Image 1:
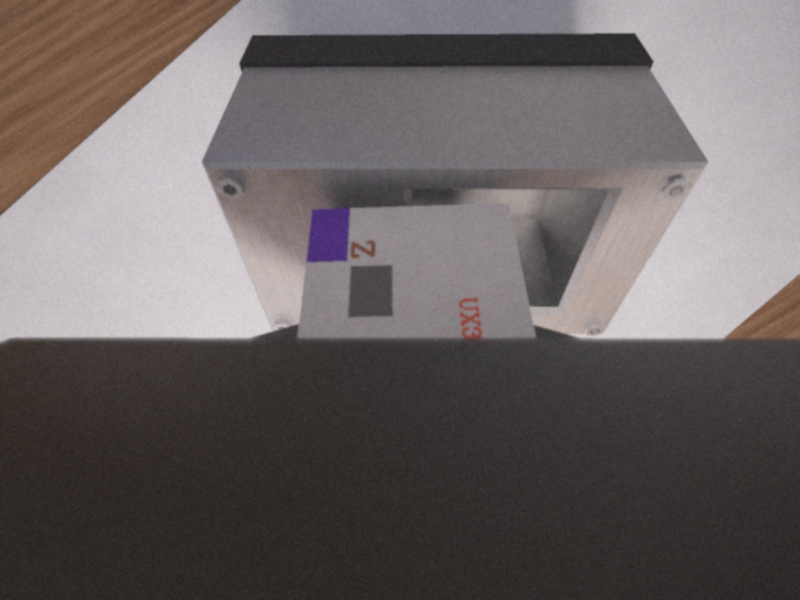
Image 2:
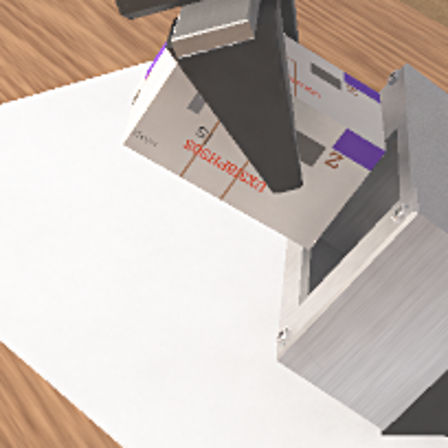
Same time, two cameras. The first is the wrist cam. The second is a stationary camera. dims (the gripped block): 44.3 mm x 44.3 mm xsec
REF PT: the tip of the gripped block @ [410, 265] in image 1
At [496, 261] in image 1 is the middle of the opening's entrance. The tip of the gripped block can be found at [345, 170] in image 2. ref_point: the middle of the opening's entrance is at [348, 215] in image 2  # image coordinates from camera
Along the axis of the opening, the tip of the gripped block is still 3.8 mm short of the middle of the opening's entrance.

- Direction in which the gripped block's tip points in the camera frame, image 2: [0.82, 0.47, 0.31]
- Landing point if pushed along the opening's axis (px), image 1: [410, 254]
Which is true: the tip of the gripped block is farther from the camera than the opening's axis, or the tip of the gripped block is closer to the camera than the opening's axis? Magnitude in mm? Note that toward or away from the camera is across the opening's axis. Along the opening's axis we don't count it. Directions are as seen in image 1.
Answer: Closer, 5.5 mm
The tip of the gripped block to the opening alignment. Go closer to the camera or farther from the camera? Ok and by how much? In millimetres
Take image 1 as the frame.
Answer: Farther, 5.5 mm
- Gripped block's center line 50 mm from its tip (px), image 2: [219, 95]
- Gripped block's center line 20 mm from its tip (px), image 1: [413, 331]
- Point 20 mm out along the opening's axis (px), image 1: [505, 321]
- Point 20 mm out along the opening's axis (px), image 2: [300, 180]
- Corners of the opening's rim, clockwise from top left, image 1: [412, 194], [611, 195], [559, 312], [410, 311]
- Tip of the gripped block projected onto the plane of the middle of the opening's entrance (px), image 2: [354, 176]
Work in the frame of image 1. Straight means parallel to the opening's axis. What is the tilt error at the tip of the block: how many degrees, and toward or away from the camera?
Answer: 5° toward the camera
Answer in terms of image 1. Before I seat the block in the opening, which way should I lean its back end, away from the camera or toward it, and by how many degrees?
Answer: Toward the camera, by 5 degrees.
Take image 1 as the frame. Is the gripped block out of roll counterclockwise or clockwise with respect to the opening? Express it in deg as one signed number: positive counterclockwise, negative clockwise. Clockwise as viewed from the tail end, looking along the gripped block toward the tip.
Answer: 1
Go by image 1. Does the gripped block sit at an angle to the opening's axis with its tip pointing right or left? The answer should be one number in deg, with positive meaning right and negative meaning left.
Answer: -1
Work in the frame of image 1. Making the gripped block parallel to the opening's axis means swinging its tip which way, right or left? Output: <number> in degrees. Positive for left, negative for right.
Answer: -1
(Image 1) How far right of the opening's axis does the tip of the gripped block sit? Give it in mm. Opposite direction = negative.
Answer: -22.9
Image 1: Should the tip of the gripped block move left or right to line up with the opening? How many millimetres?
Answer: Right, 22.9 mm
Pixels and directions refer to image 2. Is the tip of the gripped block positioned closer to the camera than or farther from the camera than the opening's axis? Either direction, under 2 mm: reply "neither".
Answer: Farther
